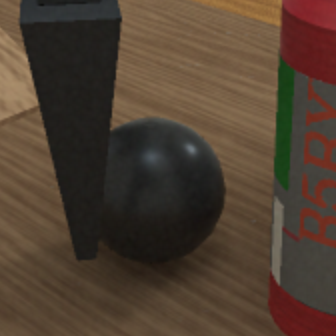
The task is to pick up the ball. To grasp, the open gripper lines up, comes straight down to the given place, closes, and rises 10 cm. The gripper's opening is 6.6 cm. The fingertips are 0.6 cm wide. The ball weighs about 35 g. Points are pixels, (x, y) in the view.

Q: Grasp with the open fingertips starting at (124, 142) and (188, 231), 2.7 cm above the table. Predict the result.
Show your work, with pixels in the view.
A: Way in: clear.
The fingers overlap it by 2.1 cm from their tips.
Width at the pads: 4.6 cm
Once gripped, the pads press on it about 10° from head-on.
Weight: about 35 g
Center of mass: (152, 190), 0.1 cm horizontally from the middle of where it's gripped
The pads can hold that.
Answer: It's held firmly, and lifts cleanly.
